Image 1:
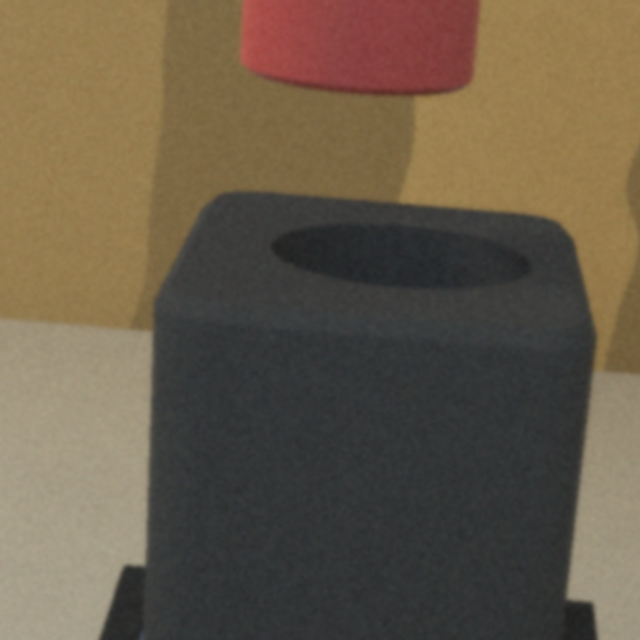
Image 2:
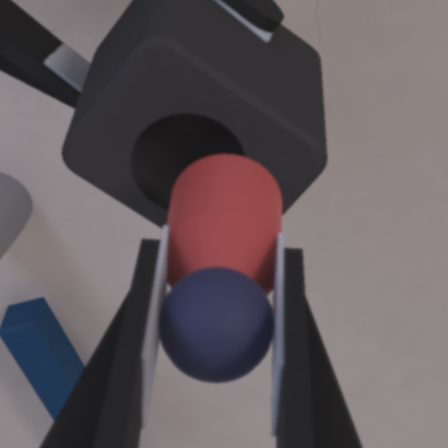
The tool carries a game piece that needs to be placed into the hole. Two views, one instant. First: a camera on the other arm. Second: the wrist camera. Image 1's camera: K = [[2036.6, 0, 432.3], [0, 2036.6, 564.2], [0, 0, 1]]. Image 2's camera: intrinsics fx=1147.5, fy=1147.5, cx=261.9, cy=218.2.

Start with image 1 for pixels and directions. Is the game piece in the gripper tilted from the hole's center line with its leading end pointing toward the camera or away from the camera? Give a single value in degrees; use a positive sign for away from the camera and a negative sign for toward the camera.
0
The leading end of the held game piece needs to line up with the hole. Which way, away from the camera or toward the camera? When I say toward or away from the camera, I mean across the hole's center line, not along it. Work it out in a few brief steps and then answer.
Image 1: leading end at (356,76), hole at (402,254)
Image 2: leading end at (226,200), hole at (188,165)
Let g be the gap along the axis, d the offset away from image 1's camera, and s the offset to the right in image 1
s ≈ -3.9 mm
In image 1 it looks 11.6 mm out along the axis: 0.97 g + 0.24 d = 11.6
In image 2 it looks 6.1 mm across the axis (right is positive): 0.89 d - 0.46 s = 6.1
Solving: g = 10.8 mm, d = 4.8 mm
=> toward
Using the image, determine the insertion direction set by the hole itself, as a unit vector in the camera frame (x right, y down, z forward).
[-0.08, 0.92, 0.38]
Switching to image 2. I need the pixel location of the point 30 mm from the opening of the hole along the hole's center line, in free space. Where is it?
(172,278)
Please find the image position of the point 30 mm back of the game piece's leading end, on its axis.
(216,328)
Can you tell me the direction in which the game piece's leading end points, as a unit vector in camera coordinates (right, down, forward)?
[0.02, -0.53, 0.85]
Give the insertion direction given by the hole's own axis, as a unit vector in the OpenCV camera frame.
[0.02, -0.53, 0.85]
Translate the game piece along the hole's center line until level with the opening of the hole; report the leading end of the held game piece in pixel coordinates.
(229,163)
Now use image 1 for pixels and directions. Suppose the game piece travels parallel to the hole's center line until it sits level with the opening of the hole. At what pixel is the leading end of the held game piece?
(346,233)
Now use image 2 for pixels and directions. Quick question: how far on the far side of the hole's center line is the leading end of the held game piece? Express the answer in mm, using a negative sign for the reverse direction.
-1.0
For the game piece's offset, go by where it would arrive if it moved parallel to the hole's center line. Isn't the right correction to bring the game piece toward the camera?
No
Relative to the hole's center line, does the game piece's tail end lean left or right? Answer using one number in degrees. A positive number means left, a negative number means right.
0
